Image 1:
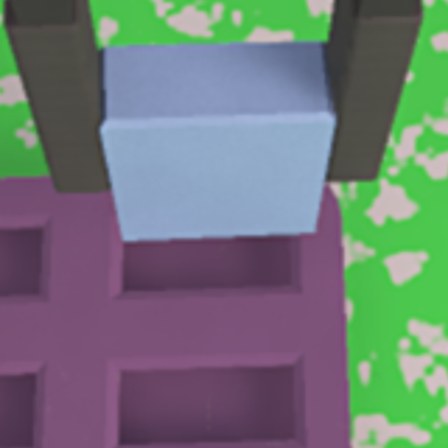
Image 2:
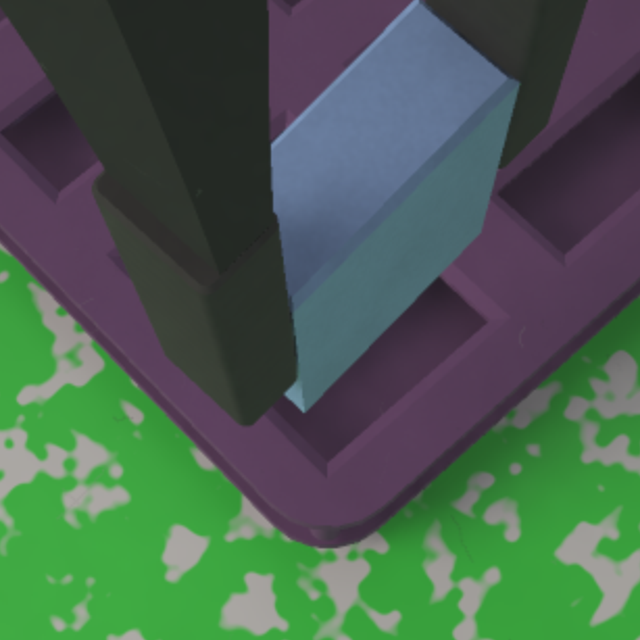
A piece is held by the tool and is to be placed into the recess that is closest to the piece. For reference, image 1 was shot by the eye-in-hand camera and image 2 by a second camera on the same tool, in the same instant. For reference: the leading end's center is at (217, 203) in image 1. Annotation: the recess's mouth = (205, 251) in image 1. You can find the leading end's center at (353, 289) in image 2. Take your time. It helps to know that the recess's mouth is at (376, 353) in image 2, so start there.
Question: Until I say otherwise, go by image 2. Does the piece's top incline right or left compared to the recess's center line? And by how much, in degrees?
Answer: left, 1 degree
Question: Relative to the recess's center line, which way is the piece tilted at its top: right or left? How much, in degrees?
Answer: left, 1 degree
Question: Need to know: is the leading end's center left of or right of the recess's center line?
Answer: left
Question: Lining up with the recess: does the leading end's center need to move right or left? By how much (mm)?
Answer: right, 4 mm
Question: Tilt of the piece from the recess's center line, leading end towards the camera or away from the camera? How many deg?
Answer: away, 7 degrees
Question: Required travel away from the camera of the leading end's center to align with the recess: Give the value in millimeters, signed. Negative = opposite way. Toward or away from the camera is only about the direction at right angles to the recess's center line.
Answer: 3
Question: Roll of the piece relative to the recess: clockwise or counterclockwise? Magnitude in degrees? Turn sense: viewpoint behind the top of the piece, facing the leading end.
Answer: counterclockwise, 3 degrees
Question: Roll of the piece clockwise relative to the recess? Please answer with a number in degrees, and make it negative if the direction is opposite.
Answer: -3
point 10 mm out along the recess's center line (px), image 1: (198, 230)
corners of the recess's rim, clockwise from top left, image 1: (121, 220), (289, 213), (291, 283), (119, 290)
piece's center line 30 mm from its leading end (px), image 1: (216, 96)
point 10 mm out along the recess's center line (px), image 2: (380, 320)
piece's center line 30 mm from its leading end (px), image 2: (356, 168)
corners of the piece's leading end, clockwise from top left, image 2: (401, 176), (469, 236), (304, 405), (237, 343)
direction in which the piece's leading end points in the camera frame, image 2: [0.05, 0.12, 0.99]
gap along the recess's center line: 23 mm
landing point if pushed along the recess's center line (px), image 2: (347, 369)
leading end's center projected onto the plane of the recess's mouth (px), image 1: (229, 255)
